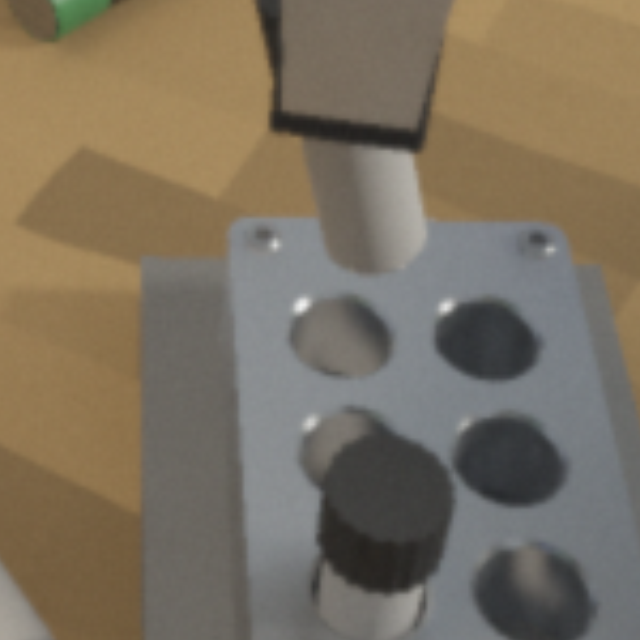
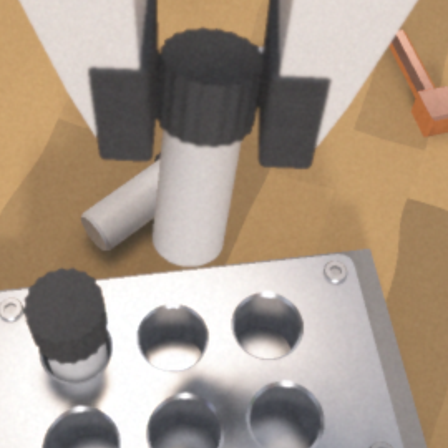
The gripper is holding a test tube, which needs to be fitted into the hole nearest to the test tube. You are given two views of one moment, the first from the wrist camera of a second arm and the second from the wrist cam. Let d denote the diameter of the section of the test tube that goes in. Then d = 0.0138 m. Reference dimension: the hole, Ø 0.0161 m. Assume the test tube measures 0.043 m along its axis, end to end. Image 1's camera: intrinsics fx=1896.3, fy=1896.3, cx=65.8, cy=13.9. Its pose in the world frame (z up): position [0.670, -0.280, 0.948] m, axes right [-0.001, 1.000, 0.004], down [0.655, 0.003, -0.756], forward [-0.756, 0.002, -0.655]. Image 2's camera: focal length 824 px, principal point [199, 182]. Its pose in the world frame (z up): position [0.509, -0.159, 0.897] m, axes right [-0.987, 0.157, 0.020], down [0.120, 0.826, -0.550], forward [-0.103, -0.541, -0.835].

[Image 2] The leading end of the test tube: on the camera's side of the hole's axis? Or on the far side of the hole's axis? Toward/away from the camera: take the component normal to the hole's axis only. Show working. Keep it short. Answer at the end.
Image 2: lower end at [187, 243], hole at [172, 336]
Image 1: lower end at [376, 243], hole at [354, 454]
Let g be the gap along the axis, d the offset away from image 2's camera, and s the offset to the right in image 2
s ≈ 3.2 mm
In image 2 it looks 18.0 mm out along the axis: 0.39 g + 0.92 d - 0.02 s = 18.0
In image 1 it looks 28.1 mm out along the axis: 0.6 g - 0.08 d + 0.79 s = 28.1
Solving: g = 42.8 mm, d = 1.5 mm
So: far side
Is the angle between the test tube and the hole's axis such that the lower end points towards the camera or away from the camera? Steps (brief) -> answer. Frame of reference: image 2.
If it were straight, the test tube would be seen about 29° from end-on
It's seen about 45° from end-on
Its upper end leans 45 - 29 = 16° away from the camera, so its lower end points towards the camera
So: towards
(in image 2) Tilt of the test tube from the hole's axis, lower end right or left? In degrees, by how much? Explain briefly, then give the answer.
Lower end at [187, 243]
30 mm back along its center line: [203, 122]
If it were straight, that would be at [188, 155]
The difference has a component of 15.7 px right
At about 5.9 px/mm, that's 15.7 / 5.9 = 2.7 mm
Its upper end leans asin(2.7 / 30) = 5° that way, so its lower end points left
So: 5° left
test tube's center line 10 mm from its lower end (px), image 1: [364, 187]
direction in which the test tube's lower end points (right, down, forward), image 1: [0.24, 0.81, 0.54]
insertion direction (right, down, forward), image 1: [0.00, 0.76, 0.65]
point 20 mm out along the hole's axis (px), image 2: [172, 300]
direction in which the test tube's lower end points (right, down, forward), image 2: [-0.10, 0.75, 0.66]
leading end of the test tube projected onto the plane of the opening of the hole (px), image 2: [185, 330]
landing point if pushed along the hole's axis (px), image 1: [344, 435]
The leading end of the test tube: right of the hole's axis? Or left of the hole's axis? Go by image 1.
left
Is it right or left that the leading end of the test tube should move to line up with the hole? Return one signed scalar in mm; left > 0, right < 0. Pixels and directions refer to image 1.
-1.9
